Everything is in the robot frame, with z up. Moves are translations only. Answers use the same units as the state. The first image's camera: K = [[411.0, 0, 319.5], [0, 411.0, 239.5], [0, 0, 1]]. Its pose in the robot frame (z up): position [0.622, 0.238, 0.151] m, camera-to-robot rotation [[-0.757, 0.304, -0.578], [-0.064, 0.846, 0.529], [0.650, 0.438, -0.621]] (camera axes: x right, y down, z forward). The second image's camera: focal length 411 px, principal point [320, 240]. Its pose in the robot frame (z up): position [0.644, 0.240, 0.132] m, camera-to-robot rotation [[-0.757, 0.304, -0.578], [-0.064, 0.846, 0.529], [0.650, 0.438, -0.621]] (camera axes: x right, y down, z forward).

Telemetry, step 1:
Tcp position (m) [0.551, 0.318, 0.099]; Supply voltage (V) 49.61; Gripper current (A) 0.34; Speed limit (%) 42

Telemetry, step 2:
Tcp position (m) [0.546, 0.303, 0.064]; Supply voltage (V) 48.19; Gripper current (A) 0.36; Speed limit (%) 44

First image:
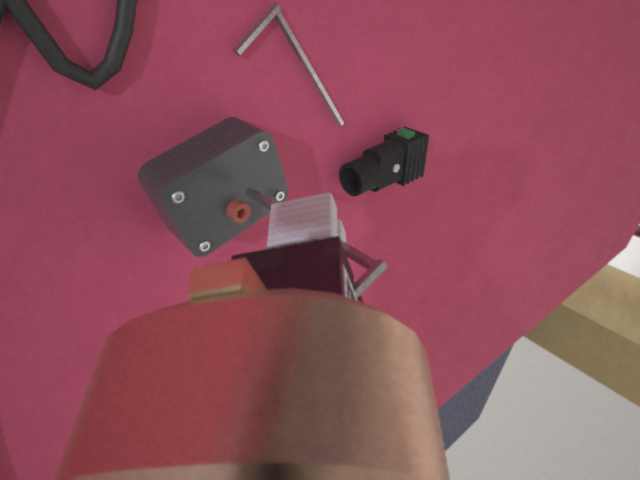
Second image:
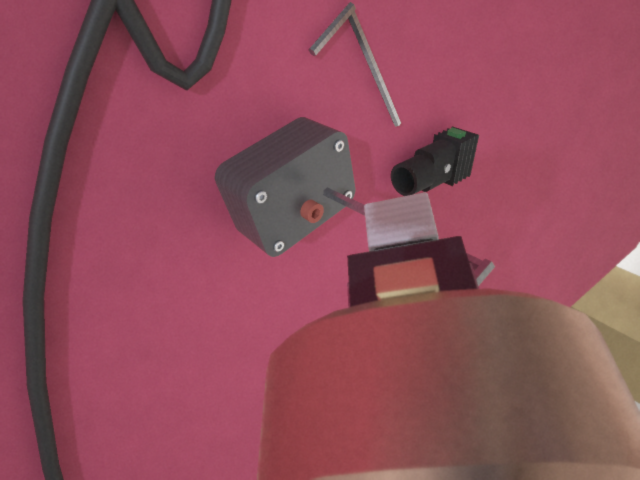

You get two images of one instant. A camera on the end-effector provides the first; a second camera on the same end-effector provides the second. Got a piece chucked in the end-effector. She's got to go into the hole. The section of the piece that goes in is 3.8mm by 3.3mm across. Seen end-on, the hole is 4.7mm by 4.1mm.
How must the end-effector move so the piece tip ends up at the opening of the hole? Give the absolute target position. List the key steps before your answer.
Now at [0.546, 0.303, 0.064]
Move by [0.002, 0.010, -0.003]
x: 0.546 + 0.002 = 0.548
y: 0.303 + 0.010 = 0.313
z: 0.064 - 0.003 = 0.061
Answer: [0.548, 0.313, 0.061]
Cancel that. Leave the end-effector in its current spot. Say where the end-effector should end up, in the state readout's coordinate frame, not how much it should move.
[0.546, 0.303, 0.064]
